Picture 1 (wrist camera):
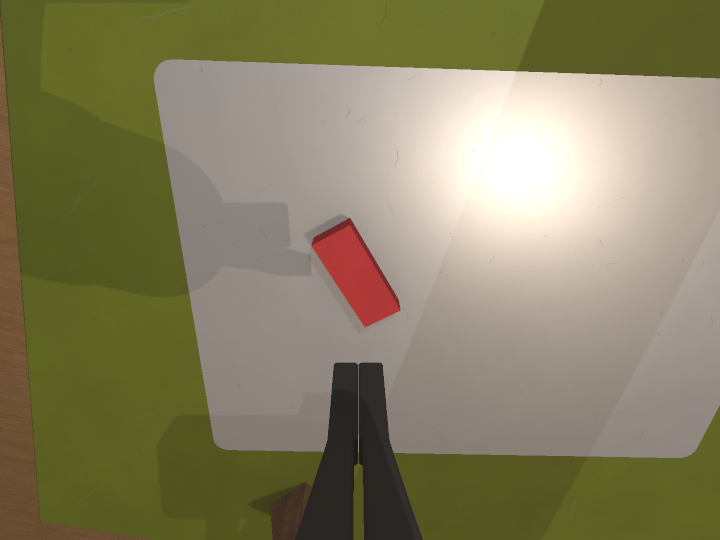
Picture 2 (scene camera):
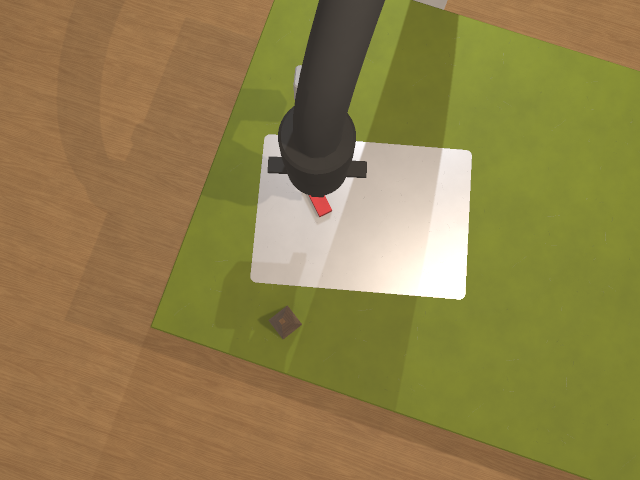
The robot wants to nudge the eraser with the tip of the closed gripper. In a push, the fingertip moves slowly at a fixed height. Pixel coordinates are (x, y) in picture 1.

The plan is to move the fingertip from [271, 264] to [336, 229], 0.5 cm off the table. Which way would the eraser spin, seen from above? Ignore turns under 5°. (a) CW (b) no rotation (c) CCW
a
